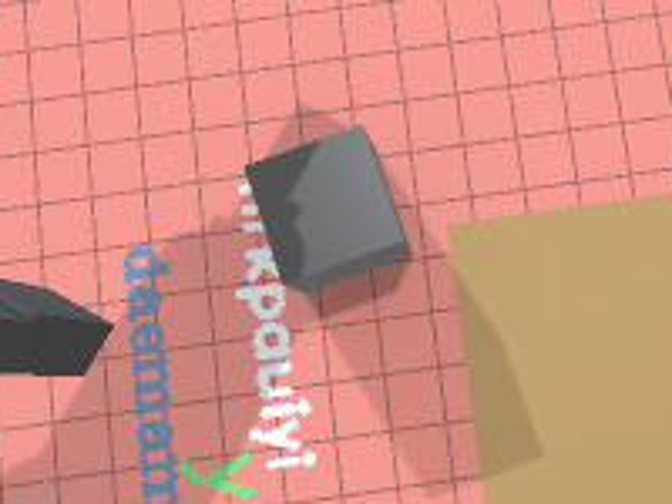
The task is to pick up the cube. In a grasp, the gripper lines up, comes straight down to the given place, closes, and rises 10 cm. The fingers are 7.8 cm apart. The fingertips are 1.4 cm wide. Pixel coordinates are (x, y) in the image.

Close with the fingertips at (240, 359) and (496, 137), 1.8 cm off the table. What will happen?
It's held firmly, and lifts cleanly.
